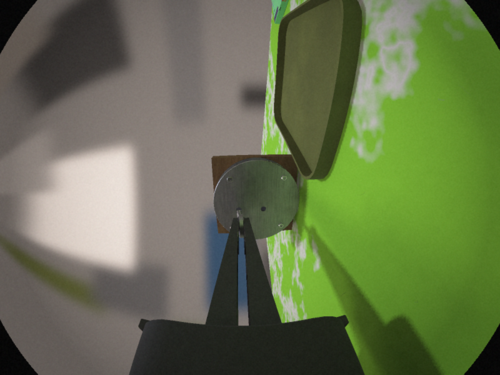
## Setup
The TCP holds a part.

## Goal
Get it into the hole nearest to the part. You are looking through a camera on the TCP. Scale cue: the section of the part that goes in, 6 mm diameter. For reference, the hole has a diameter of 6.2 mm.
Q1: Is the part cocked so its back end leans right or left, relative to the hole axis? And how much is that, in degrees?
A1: 3 degrees right
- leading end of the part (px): (238, 212)
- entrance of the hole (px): (238, 209)
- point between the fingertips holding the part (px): (241, 223)
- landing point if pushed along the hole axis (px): (238, 211)
